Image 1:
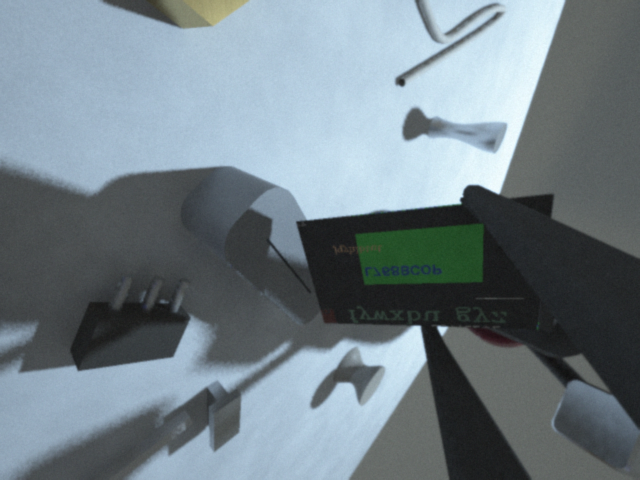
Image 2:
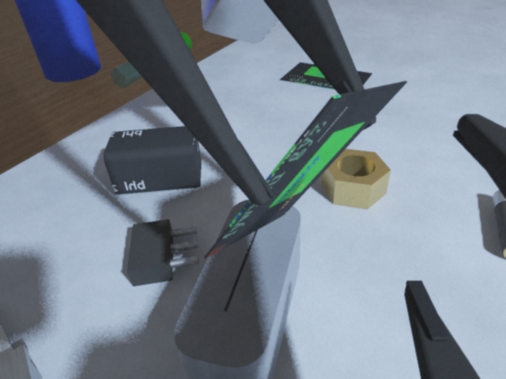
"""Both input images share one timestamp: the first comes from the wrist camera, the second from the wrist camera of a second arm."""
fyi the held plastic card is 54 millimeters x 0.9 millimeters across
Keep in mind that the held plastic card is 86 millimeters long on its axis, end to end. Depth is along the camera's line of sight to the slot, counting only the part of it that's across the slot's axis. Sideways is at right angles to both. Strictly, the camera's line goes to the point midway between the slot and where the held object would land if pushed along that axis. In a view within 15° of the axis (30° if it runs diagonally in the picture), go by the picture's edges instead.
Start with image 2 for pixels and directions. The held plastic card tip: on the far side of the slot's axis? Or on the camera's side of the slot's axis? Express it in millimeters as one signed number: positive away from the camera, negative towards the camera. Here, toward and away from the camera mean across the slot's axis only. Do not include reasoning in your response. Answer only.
3.6
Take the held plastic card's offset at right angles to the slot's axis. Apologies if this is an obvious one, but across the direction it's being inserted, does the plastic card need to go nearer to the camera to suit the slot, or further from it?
nearer
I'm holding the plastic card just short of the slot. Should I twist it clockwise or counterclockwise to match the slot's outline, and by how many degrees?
Counterclockwise, 29 degrees.
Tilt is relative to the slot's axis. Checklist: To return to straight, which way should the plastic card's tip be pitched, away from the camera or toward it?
The tip should be pitched 11° toward the camera.
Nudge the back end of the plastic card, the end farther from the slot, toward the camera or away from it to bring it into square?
Away from it
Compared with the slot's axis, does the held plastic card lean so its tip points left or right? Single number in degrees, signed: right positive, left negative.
-30
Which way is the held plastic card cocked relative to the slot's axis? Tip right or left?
Left
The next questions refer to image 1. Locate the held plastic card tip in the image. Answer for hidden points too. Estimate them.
(311, 276)
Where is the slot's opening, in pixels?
(292, 269)
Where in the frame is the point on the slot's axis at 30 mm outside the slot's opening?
(339, 301)
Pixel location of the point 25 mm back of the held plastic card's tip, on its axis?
(366, 274)
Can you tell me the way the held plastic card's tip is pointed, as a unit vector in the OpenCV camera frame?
[-0.93, 0.07, 0.35]
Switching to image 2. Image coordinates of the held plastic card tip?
(248, 234)
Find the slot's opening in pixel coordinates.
(244, 261)
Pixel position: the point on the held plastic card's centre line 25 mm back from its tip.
(276, 201)
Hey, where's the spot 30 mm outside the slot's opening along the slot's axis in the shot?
(239, 213)
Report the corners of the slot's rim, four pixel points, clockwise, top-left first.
(257, 223), (260, 223), (227, 309), (224, 309)
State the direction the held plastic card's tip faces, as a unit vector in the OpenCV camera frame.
[-0.48, 0.61, 0.63]
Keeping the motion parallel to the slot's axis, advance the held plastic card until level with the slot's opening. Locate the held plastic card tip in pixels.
(250, 255)
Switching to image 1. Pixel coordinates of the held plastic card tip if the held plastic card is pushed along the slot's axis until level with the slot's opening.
(290, 263)
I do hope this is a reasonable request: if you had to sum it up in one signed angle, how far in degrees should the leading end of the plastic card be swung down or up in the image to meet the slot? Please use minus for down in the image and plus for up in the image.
+32°
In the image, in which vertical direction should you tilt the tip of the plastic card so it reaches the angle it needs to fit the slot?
Up
